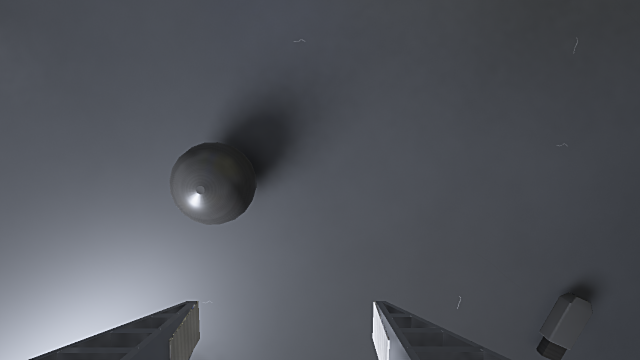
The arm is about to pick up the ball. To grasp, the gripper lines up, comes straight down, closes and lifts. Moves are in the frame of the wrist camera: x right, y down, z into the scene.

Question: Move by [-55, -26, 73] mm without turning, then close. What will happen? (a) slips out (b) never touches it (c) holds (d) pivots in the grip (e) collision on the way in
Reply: a

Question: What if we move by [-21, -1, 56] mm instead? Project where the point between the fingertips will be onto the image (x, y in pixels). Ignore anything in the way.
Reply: [259, 273]

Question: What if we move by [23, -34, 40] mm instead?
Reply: [340, 218]
